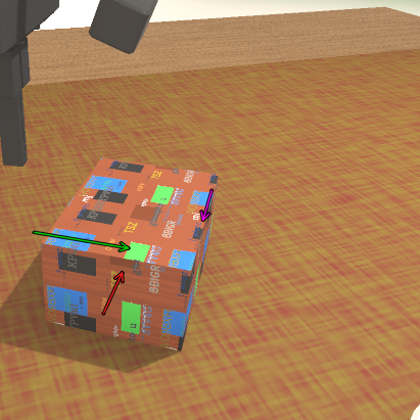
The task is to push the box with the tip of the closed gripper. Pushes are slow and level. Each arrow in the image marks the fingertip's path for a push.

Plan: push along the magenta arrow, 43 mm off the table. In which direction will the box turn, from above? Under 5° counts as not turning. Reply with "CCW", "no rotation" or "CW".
CW
